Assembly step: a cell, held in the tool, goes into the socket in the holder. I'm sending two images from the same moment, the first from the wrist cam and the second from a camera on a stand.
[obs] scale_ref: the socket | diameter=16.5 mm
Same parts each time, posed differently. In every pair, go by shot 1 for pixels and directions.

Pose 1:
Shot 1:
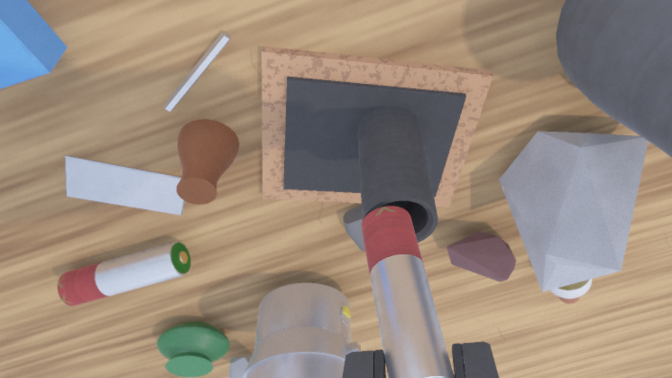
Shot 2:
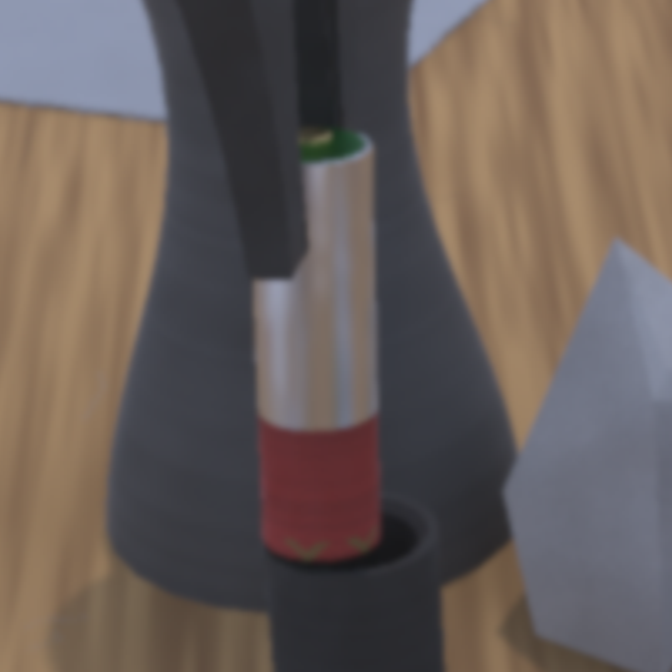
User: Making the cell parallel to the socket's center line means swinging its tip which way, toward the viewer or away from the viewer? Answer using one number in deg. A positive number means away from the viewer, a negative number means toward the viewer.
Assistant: 0

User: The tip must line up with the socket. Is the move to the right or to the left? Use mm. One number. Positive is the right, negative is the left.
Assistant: 4.1

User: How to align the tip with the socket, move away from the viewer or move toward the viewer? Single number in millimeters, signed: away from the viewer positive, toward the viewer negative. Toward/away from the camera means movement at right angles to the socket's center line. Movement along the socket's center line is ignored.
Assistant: 2.5

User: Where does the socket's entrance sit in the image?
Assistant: [400, 223]

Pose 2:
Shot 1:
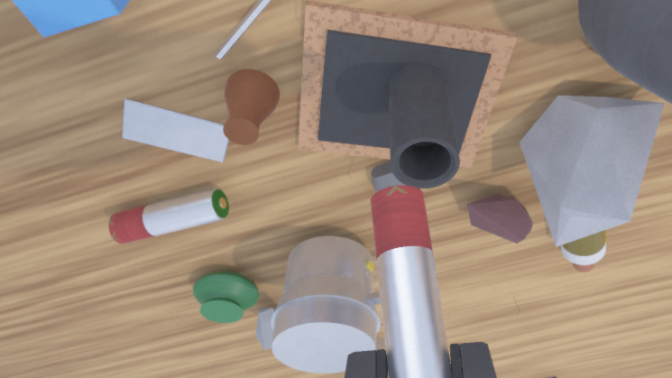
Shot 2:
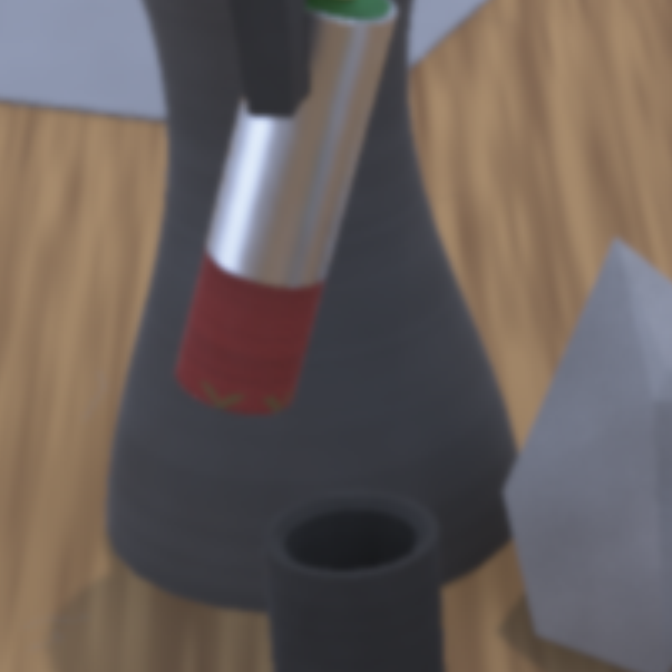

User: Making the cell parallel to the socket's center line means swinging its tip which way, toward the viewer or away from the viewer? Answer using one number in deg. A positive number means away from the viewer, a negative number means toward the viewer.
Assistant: 17

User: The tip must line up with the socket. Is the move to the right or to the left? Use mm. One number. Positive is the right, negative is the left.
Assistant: 8.8

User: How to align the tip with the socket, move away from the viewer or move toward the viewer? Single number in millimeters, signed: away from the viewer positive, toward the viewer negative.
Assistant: 10.7

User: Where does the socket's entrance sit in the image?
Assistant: [425, 164]

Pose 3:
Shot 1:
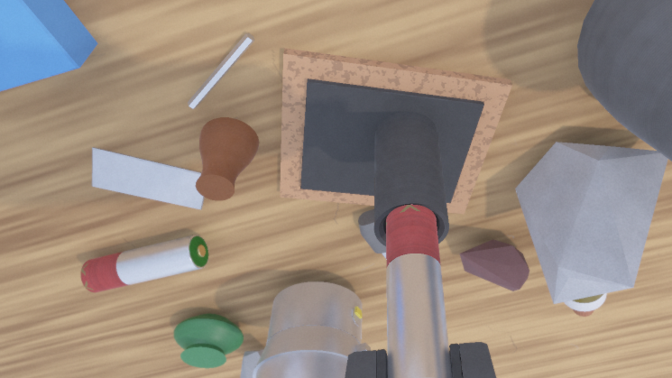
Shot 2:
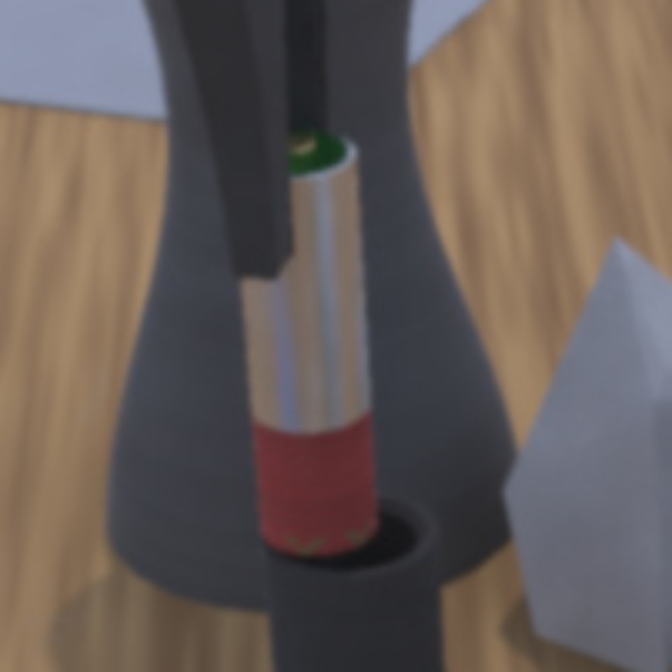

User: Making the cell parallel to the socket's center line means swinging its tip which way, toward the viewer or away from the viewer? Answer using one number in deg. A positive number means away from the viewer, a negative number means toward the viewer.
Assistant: 0

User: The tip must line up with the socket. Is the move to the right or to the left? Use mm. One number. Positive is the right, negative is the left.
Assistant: 0.1

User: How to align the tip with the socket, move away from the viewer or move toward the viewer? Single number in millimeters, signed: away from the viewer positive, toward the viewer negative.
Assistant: 3.9

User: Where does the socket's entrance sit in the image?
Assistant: [411, 229]

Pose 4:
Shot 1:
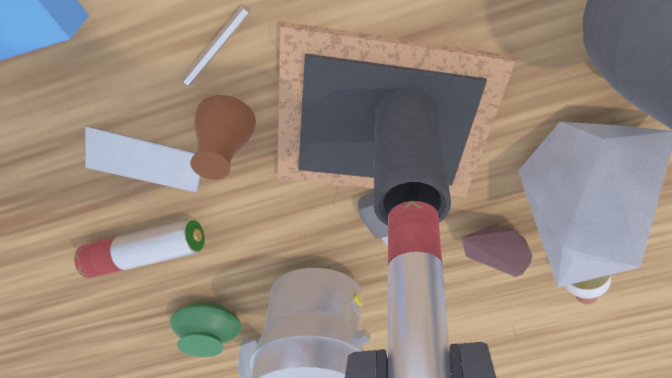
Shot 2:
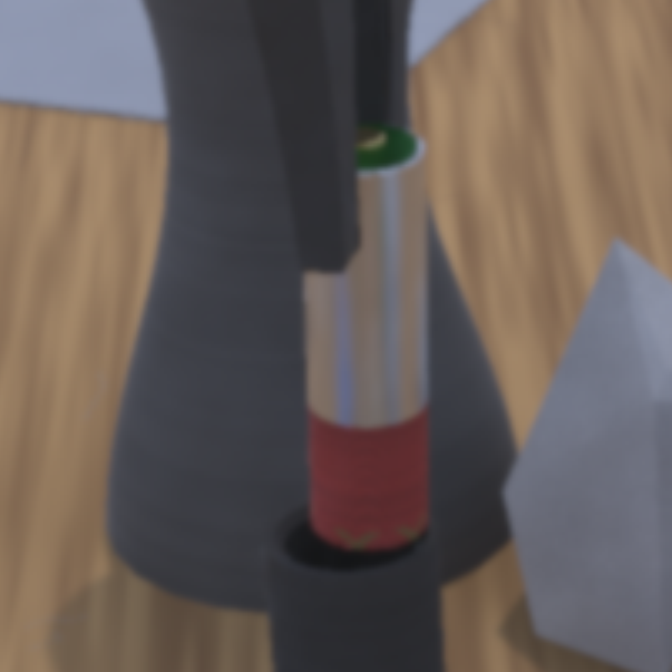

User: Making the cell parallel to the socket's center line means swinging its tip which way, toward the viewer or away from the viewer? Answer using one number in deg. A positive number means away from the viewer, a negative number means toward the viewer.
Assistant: 2

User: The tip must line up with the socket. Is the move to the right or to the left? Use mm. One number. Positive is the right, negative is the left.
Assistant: 0.0

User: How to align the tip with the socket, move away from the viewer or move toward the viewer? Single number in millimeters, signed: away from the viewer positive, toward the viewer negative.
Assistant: -2.6

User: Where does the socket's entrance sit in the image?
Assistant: [412, 205]

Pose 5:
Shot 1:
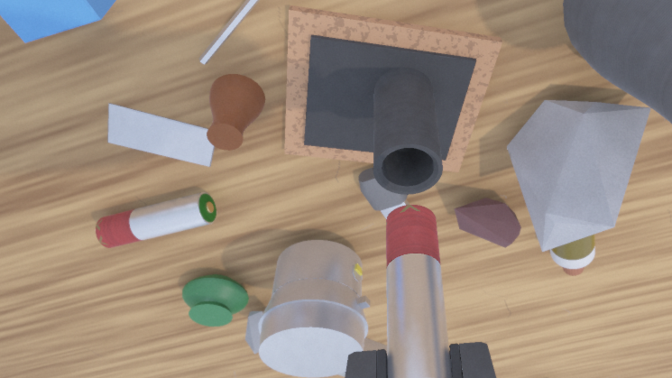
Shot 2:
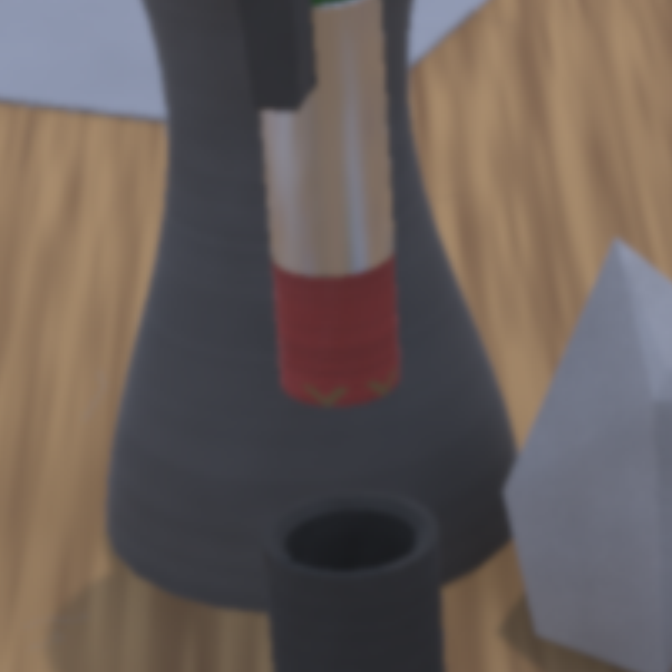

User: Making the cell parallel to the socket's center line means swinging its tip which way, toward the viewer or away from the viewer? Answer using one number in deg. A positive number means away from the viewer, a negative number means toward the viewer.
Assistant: 0

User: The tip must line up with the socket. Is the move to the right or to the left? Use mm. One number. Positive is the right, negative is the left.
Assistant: 0.0

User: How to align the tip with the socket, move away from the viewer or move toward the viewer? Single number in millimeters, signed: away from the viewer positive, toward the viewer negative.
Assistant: 0.0

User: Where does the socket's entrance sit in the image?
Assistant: [408, 170]

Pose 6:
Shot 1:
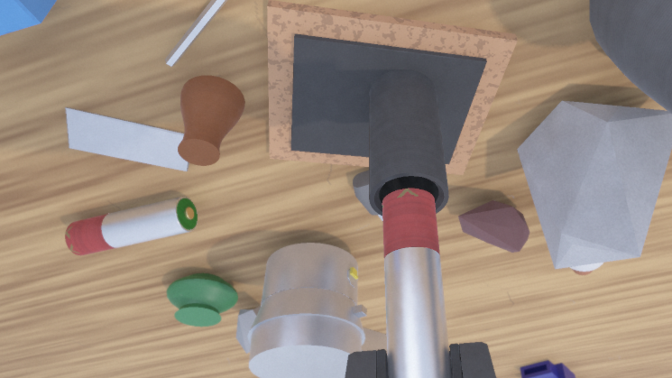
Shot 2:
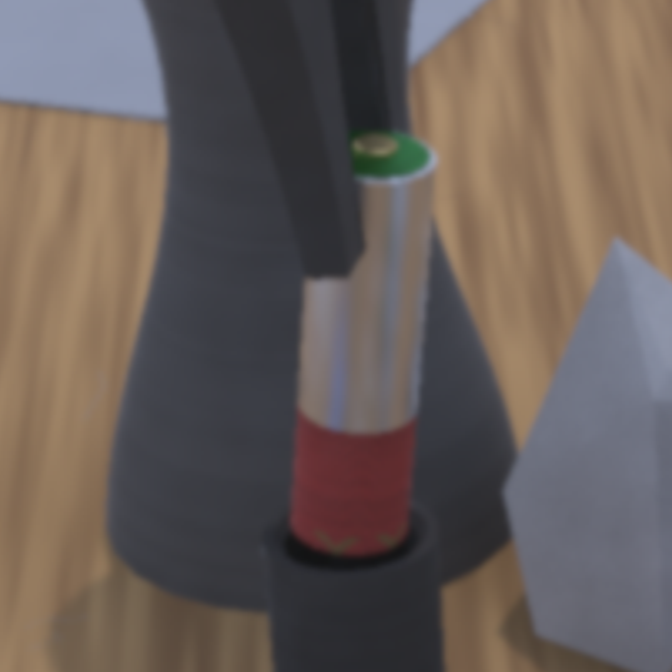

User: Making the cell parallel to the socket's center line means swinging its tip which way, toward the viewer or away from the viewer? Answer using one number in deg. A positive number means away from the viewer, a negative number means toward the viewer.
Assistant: 7

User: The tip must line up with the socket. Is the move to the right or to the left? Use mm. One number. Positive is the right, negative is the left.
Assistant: 0.3

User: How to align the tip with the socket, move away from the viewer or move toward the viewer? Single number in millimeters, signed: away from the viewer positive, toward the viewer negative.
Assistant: 0.0

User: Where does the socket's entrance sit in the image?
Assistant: [409, 198]
